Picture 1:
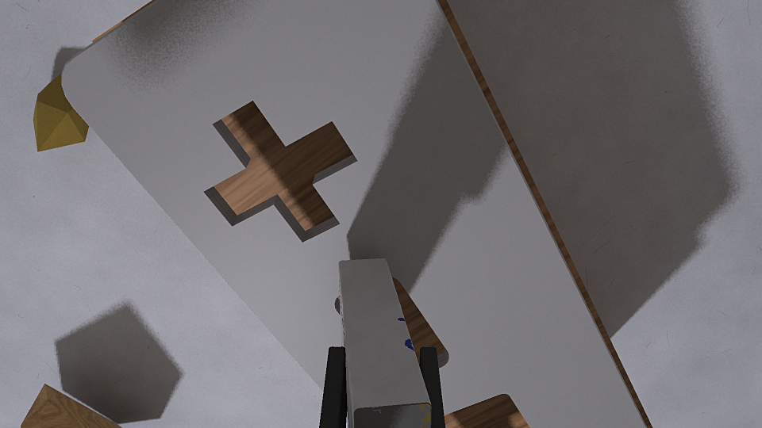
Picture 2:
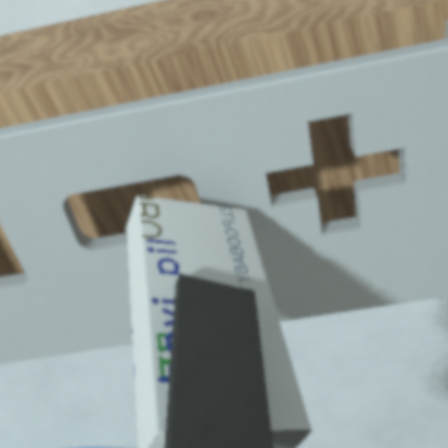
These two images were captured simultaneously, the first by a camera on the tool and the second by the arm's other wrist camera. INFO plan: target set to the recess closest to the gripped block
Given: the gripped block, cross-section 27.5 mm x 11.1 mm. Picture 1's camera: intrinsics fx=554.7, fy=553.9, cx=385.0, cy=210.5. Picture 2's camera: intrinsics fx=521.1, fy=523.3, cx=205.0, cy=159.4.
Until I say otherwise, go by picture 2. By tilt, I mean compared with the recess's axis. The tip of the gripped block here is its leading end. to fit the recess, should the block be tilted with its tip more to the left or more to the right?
right
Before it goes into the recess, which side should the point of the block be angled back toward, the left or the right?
It should be angled back toward the right.
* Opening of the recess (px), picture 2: (134, 214)
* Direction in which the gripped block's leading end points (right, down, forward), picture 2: [-0.15, -0.63, 0.76]
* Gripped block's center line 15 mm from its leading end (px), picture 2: (196, 268)
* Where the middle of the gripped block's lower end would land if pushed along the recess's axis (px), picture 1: (364, 294)
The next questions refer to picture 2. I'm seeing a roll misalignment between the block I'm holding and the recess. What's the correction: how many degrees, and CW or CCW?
29.7° CCW
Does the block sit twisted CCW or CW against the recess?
It sits twisted 29.7° CW.
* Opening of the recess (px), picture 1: (393, 332)
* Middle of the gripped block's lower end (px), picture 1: (363, 312)
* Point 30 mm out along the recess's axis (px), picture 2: (117, 299)
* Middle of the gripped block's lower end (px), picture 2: (187, 219)
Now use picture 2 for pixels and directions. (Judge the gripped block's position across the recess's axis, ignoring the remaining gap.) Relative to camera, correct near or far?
Far
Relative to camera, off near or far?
Near
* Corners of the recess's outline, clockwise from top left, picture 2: (57, 196), (192, 172), (207, 230), (81, 252)
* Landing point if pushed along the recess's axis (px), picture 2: (188, 203)
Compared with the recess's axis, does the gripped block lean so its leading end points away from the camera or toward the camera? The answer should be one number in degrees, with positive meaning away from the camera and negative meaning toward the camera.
-8.7
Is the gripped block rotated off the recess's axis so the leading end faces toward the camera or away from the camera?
Toward
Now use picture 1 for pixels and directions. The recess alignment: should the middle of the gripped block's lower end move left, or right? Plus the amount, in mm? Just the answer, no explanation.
Right, 7.5 mm
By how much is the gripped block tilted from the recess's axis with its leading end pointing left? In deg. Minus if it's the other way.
6.7
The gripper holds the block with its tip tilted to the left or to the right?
The tip is tilted to the left.
